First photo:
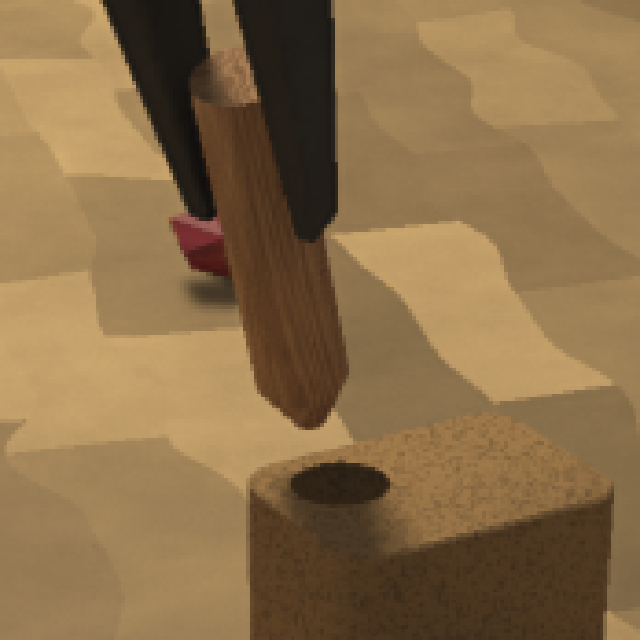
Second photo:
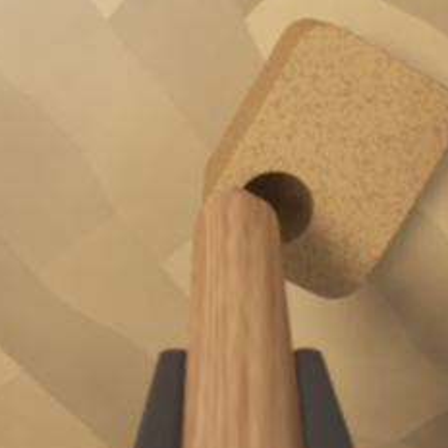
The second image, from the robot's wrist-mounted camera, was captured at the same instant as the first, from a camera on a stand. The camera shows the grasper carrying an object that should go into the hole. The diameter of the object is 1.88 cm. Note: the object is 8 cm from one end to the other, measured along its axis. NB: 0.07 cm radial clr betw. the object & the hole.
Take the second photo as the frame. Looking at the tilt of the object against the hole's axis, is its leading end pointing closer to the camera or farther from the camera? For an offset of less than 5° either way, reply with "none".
closer
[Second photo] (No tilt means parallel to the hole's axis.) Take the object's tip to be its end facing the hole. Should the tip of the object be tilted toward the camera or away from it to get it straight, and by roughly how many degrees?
Away from the camera, 18°
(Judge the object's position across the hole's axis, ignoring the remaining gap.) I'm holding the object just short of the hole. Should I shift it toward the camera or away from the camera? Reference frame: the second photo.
I should shift it away from the camera.
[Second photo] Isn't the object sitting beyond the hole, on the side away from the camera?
No
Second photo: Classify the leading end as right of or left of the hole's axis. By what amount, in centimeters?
left, 0.9 cm
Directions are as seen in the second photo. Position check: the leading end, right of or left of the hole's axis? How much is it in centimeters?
left, 0.9 cm
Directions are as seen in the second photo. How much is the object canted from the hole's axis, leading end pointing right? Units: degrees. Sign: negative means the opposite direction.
4
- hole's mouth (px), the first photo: (340, 483)
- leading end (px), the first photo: (311, 419)
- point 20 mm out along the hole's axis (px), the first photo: (341, 389)
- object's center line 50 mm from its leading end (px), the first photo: (268, 212)
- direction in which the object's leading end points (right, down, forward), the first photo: [0.18, 0.63, 0.76]
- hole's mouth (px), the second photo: (274, 208)
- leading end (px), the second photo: (235, 198)
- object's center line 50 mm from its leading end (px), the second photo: (240, 357)
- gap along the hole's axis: 0.9 cm
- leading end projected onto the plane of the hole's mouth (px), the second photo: (234, 187)
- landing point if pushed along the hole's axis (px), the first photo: (311, 462)
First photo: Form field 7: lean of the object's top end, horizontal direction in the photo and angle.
Left, 9°
